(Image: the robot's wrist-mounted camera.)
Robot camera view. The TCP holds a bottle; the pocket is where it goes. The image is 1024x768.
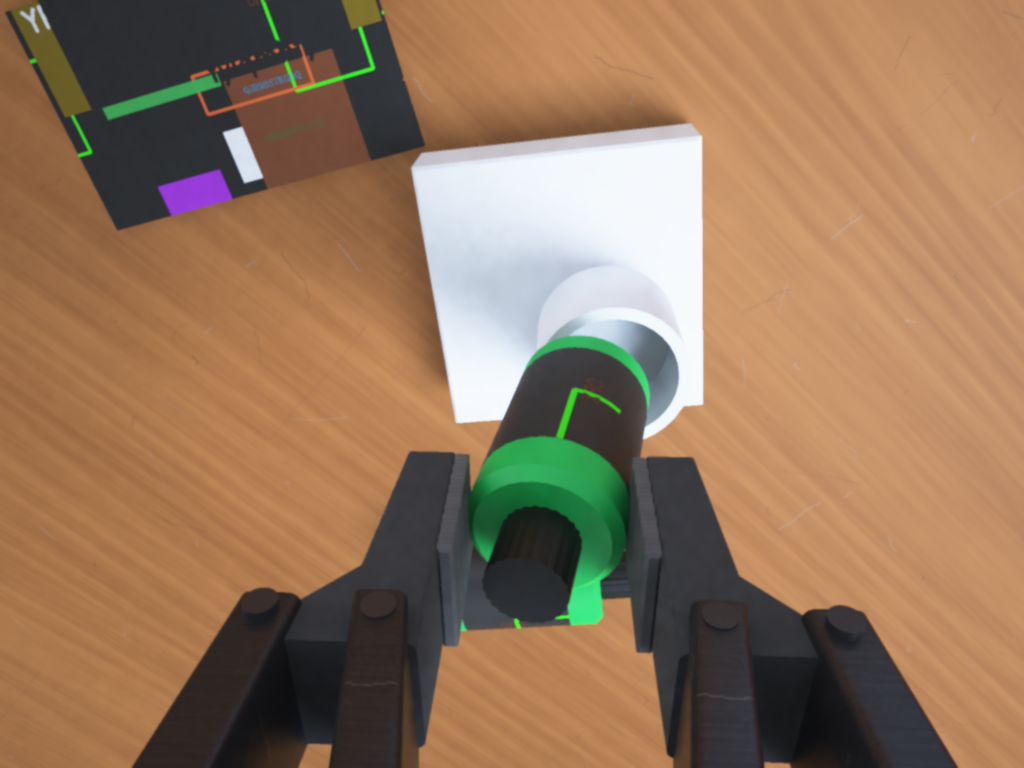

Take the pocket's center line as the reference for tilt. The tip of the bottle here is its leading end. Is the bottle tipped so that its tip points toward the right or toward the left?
Its tip points toward the right.
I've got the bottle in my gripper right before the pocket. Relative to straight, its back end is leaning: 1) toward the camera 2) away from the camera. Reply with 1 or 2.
2
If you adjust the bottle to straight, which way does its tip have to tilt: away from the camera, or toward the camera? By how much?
Away from the camera, 2 degrees
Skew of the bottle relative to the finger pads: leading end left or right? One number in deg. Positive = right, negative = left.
10
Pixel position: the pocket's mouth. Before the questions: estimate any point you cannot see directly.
(612, 379)
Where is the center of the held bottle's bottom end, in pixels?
(585, 387)
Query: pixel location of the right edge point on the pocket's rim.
(679, 373)
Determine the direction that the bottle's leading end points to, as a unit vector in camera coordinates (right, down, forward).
[0.23, -0.51, 0.83]
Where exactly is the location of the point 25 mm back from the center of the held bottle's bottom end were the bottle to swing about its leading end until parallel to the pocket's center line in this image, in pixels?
(590, 450)
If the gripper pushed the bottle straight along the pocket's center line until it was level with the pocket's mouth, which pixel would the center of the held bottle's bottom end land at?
(585, 379)
